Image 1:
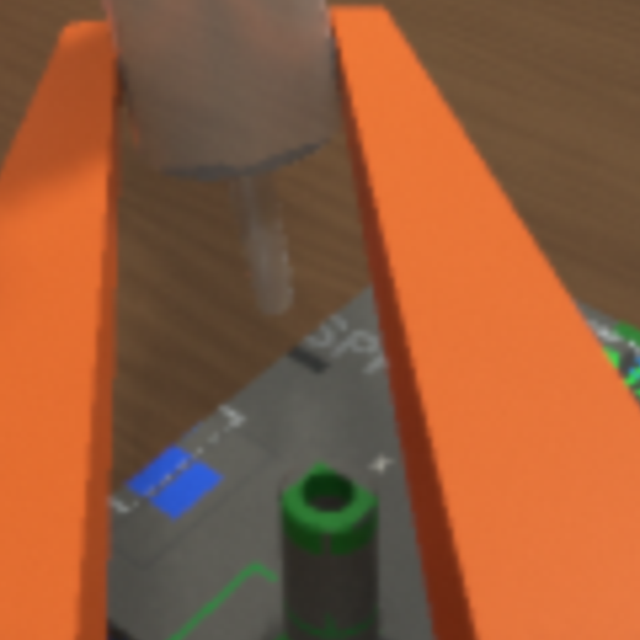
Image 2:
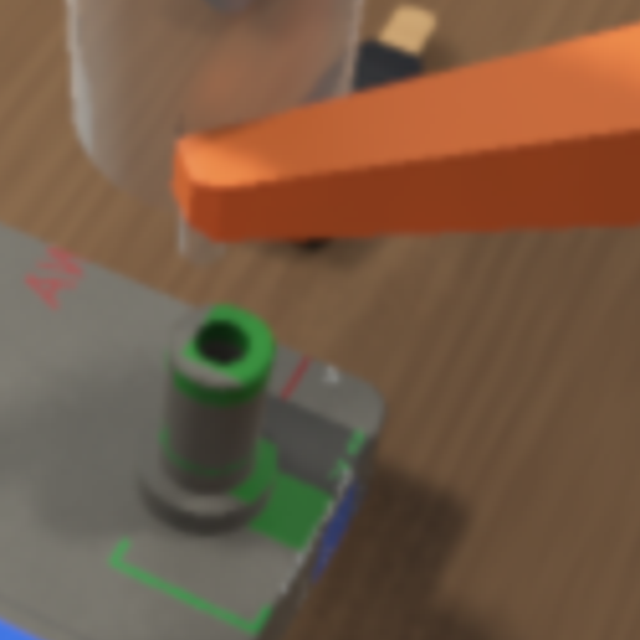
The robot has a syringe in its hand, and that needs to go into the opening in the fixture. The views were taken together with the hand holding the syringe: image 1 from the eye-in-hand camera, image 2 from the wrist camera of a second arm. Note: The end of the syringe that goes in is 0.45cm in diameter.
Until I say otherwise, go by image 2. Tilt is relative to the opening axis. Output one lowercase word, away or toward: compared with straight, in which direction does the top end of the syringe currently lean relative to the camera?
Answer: toward
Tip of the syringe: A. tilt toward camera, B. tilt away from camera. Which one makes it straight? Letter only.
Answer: A
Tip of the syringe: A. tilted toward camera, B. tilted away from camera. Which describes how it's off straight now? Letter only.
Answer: B
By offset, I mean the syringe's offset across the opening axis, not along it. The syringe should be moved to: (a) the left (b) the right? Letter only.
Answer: b
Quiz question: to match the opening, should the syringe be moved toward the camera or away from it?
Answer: Away from it
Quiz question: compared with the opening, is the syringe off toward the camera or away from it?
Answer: Toward it
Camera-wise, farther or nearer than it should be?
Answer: Nearer
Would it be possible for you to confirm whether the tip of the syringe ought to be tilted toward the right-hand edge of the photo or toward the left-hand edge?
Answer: It ought to be tilted toward the left-hand edge.
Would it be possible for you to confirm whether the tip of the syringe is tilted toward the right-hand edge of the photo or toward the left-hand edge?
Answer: It is tilted toward the right-hand edge.
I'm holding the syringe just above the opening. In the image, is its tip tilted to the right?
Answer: Yes
